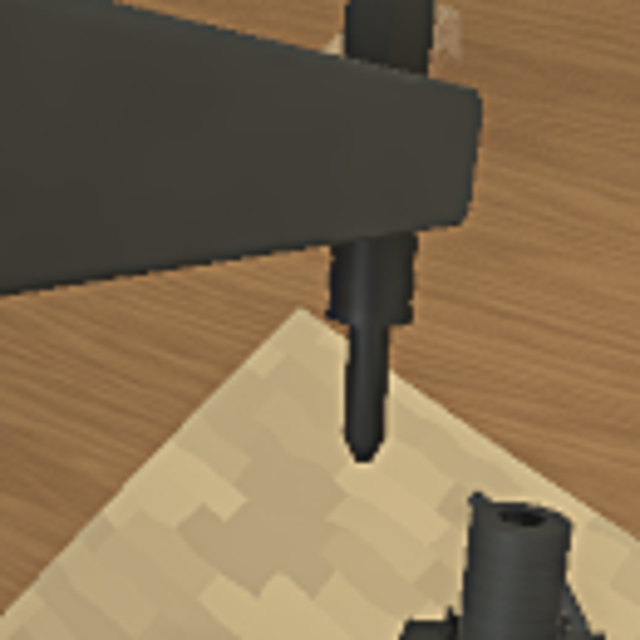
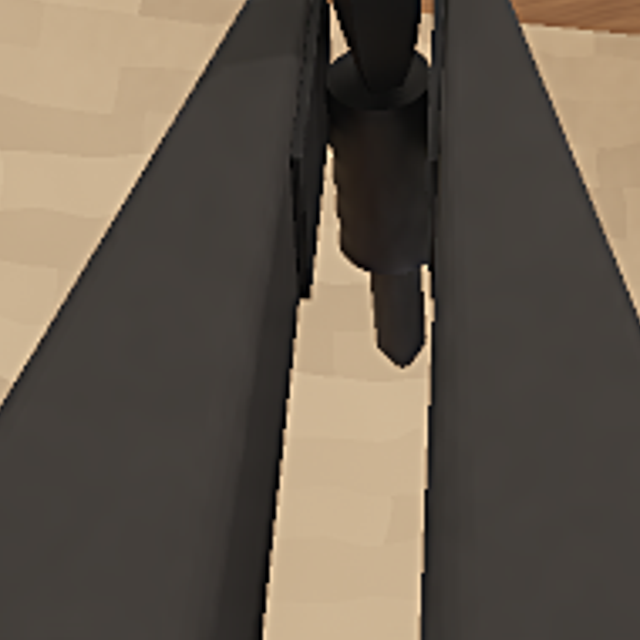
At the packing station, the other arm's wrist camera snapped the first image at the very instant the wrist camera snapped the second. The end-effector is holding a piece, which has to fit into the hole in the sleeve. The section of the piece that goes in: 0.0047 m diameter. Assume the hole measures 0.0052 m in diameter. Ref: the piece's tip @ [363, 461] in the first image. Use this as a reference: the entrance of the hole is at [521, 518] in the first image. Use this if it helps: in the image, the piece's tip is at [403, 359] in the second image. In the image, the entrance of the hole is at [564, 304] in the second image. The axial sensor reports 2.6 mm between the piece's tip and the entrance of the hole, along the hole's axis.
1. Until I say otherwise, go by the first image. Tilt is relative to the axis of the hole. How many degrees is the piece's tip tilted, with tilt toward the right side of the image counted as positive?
3.6°

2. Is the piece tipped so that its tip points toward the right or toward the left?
Its tip points toward the right.

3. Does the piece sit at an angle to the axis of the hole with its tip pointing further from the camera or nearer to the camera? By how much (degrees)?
Further, 0.4°

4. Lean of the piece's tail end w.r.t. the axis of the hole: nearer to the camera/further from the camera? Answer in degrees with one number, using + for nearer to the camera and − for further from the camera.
0.4

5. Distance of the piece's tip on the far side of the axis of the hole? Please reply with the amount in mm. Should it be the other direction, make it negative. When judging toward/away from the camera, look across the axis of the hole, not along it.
4.8

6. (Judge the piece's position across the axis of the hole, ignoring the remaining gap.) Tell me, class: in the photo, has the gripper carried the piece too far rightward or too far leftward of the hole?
It has carried it too far leftward.

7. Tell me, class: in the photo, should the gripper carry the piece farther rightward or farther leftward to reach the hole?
It should carry it farther rightward.
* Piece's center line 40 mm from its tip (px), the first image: [384, 91]
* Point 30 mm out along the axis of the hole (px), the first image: [558, 241]
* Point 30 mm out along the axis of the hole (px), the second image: [570, 56]
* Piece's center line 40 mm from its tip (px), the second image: [374, 20]
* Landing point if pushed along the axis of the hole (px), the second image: [403, 380]
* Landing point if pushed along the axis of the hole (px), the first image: [361, 484]

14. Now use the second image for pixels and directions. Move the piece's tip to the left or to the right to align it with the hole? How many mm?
Right, 15.3 mm
